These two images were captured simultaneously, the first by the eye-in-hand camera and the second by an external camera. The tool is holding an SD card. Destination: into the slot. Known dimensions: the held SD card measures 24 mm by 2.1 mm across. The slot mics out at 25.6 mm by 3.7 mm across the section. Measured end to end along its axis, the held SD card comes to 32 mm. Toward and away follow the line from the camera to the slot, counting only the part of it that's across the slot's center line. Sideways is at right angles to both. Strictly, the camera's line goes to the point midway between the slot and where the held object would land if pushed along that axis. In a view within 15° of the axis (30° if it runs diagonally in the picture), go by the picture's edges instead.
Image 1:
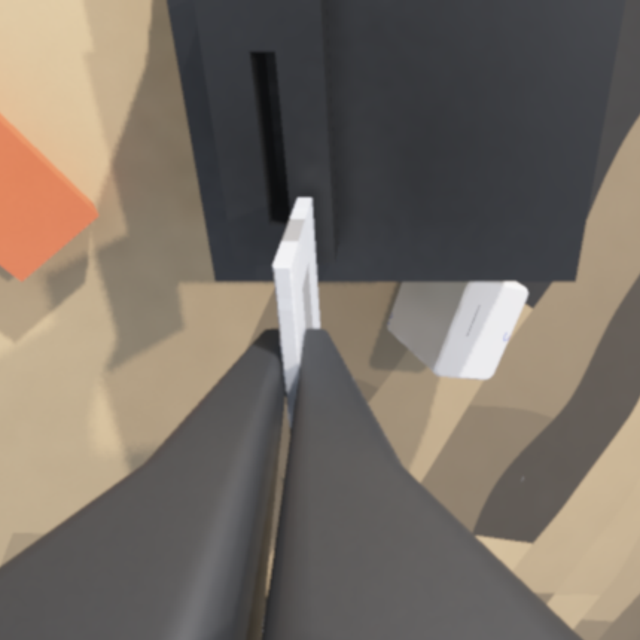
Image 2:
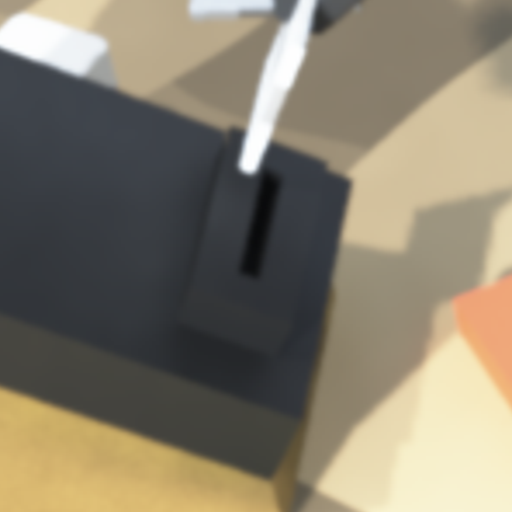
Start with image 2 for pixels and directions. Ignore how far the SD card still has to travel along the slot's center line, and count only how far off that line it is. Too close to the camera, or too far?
Too far.
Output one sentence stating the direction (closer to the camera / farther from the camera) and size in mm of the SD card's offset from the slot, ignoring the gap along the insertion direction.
The SD card is 18 mm farther from the camera.
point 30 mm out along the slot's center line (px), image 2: (318, 102)
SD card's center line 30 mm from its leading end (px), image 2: (306, 3)
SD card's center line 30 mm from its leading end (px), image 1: (292, 352)
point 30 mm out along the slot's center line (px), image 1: (232, 211)
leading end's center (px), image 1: (310, 271)
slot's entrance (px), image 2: (261, 222)
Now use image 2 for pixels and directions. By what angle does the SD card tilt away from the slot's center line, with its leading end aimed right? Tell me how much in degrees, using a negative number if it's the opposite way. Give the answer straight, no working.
1
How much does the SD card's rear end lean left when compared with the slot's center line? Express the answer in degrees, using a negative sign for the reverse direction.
1
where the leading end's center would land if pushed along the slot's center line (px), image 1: (312, 261)
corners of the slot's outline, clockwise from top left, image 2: (263, 166), (284, 174), (259, 280), (238, 272)
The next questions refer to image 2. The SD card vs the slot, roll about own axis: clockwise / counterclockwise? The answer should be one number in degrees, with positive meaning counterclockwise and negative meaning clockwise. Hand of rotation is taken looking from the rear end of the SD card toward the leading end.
0
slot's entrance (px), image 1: (272, 144)
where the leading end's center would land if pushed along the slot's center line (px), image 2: (252, 134)
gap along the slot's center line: 4 mm
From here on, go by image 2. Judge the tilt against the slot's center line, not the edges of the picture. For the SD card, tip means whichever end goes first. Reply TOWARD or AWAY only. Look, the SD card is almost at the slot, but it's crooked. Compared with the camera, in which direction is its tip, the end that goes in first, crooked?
AWAY
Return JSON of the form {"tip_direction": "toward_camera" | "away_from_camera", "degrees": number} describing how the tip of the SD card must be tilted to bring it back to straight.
{"tip_direction": "toward_camera", "degrees": 5}
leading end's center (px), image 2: (259, 118)
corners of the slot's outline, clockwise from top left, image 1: (249, 51), (275, 51), (291, 225), (269, 225)
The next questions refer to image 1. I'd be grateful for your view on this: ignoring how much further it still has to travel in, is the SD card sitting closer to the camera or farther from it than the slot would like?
farther
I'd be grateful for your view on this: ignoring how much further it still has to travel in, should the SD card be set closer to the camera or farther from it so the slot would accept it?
closer
